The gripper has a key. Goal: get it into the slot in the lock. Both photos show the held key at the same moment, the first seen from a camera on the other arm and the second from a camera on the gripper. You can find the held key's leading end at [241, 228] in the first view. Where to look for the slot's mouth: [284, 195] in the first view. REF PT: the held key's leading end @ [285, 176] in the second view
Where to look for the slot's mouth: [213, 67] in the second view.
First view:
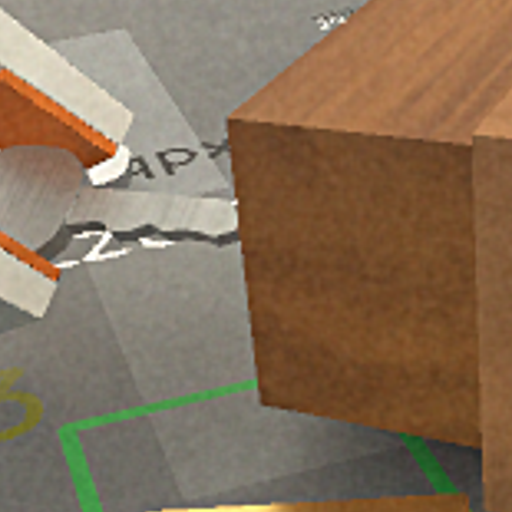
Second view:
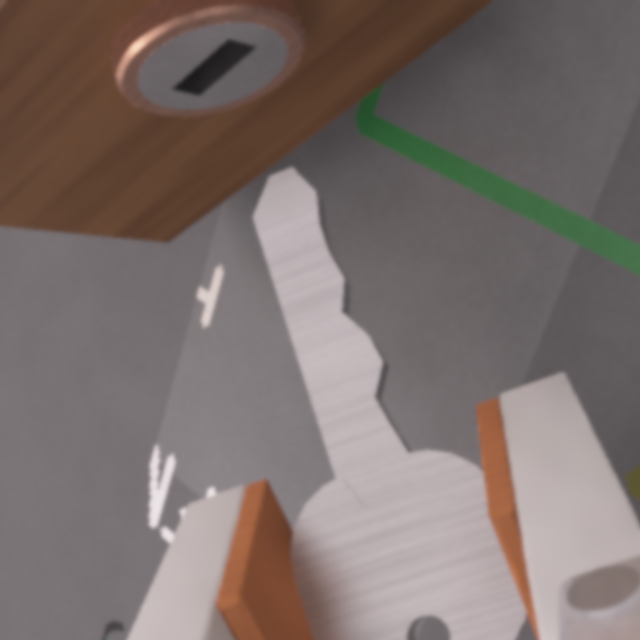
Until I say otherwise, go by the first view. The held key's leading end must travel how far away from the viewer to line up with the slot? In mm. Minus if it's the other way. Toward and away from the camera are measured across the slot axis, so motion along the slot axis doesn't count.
-5.0
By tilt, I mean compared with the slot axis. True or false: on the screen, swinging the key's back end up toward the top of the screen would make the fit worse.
False
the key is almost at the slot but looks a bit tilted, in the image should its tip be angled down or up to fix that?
its tip should be angled down.
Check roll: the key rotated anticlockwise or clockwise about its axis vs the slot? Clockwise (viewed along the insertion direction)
clockwise
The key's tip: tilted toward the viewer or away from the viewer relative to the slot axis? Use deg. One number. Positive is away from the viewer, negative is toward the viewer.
-1.3
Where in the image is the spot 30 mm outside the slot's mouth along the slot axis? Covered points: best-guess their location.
[101, 171]
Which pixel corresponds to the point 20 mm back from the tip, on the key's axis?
[124, 216]
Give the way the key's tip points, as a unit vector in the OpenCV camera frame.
[0.89, 0.12, -0.44]
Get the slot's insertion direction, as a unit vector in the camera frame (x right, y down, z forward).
[0.90, 0.15, -0.42]
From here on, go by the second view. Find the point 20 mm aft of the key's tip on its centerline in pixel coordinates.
[349, 377]
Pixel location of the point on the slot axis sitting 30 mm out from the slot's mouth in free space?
[305, 387]
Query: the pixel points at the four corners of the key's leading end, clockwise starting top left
[269, 176], [292, 167], [300, 176], [278, 184]
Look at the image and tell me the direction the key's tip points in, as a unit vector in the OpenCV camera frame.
[-0.30, -0.95, 0.05]
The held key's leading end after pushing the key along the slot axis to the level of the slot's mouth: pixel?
[260, 91]
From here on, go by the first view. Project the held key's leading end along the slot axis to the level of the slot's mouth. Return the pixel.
[294, 236]
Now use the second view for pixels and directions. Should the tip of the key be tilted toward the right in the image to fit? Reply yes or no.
yes
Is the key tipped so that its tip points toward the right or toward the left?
Its tip points toward the left.
